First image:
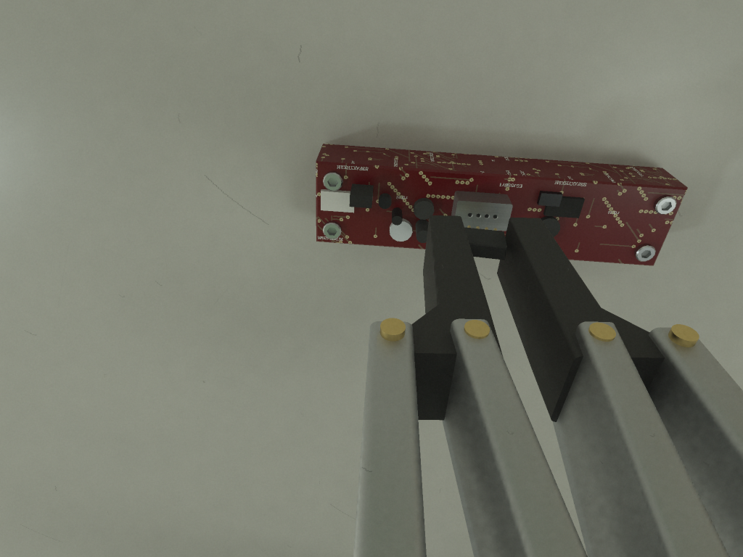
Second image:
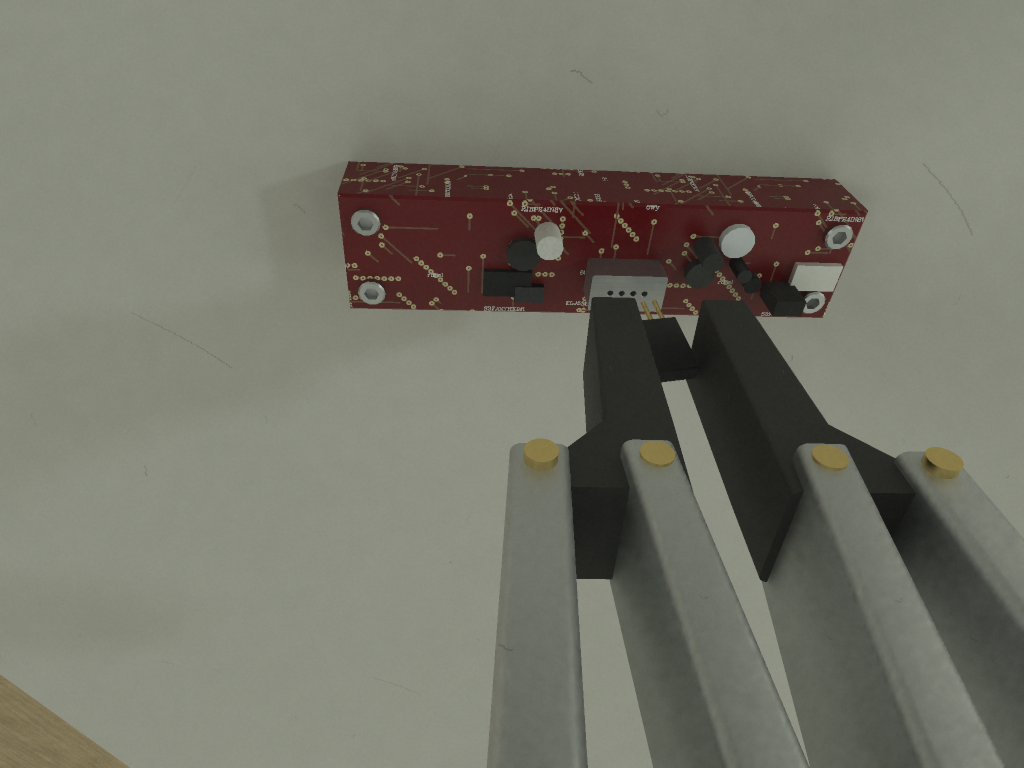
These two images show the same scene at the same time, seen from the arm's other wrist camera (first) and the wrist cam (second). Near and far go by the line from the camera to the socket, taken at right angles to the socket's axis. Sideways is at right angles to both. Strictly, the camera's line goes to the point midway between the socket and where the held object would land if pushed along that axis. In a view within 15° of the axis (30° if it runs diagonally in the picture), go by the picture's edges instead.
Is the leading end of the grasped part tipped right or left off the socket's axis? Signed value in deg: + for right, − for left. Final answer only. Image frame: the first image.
4

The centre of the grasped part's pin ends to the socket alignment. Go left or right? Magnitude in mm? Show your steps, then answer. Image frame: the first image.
Leading end at (482, 228), socket at (482, 216)
Gap along the axis ≈ 5.7 mm
Pushed straight in, it lands at (479, 219)
Its miss has a component of 4.3 px left
Scale that way ≈ 3.4 px/mm
Offset = 4.3 / 3.4 = 1.3 mm
Answer: Right, 1.3 mm

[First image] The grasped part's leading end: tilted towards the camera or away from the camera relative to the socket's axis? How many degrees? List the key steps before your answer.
Leading end at (482, 228)
20 mm back along its center line: (483, 250)
If it were straight, that would be at (493, 263)
The difference has a component of 14.1 px towards the camera
At about 3.28 px/mm, that's 14.1 / 3.28 = 4.3 mm
Its tail end leans asin(4.3 / 20) = 12° that way, so its leading end points away from the camera
Answer: Away, 12°

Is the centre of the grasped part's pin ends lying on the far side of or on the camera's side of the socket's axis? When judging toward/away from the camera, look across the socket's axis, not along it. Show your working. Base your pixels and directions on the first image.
The first image: leading end at (482, 228), socket at (482, 216)
The second image: leading end at (637, 303), socket at (627, 294)
Let g be the gap along the axis, d the offset away from the first image's camera, and s the offset to the right in the first image
s ≈ -1.3 mm
In the first image it looks 3.3 mm out along the axis: 0.46 g + 0.89 d + 0.01 s = 3.3
In the second image it looks 2.5 mm out along the axis: 0.56 g - 0.83 d + 0.01 s = 2.5
Solving: g = 5.7 mm, d = 0.8 mm
Answer: Far side
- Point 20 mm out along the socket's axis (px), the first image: (493, 248)
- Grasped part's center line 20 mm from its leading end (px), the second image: (669, 373)
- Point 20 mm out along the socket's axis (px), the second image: (646, 348)
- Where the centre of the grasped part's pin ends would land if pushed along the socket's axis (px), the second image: (632, 289)

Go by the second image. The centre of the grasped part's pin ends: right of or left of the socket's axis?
Right

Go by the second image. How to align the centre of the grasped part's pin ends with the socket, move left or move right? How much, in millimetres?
Left, 1.3 mm
